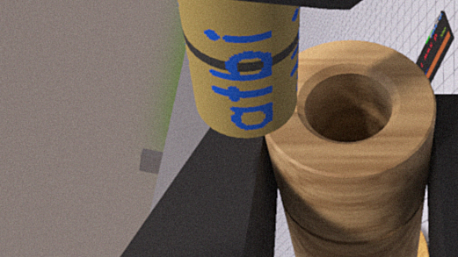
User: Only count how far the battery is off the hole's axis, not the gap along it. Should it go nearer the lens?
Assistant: No

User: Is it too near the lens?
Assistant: Yes

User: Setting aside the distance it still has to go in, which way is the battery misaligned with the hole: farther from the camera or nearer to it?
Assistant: Nearer

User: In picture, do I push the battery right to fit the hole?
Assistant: Yes

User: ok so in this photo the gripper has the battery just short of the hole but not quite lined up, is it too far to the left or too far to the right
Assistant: too far to the left

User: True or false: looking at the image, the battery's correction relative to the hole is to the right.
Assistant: True

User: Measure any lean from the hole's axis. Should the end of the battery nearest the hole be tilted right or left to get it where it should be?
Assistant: right

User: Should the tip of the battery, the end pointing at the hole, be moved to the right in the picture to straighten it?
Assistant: Yes

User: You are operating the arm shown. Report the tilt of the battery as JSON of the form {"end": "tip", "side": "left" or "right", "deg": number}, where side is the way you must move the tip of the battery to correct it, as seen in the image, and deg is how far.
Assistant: {"end": "tip", "side": "right", "deg": 7}
